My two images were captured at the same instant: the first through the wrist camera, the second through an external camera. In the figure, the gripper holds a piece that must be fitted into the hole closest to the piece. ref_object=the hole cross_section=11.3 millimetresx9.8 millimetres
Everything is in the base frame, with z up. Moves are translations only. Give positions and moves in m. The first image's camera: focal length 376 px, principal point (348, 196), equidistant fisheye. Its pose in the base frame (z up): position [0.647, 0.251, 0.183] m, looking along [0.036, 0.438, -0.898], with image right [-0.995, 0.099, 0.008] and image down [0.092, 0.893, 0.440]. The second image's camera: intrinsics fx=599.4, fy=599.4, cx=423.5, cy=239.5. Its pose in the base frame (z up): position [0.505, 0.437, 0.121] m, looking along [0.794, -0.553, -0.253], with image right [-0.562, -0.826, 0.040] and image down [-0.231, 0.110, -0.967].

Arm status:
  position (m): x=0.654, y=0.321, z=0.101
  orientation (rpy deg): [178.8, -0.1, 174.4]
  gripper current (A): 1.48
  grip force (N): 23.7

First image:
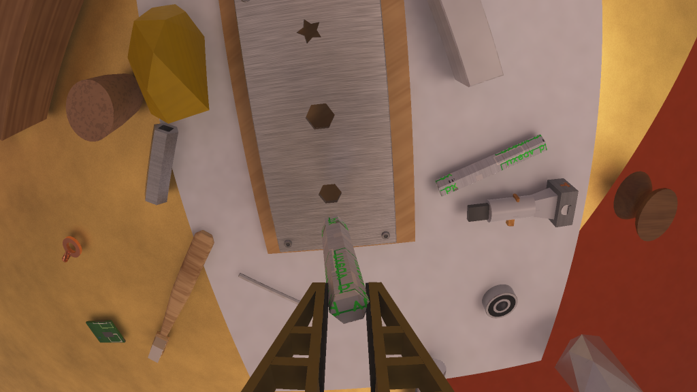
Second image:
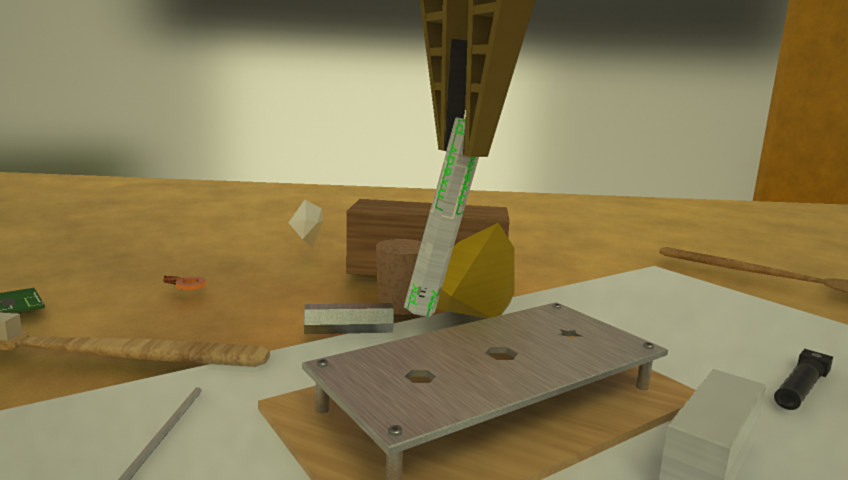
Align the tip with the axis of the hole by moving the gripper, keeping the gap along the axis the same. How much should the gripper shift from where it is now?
x=0.002, y=-0.003, z=0.000
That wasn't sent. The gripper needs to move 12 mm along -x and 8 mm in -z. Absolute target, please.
x=0.642, y=0.321, z=0.093
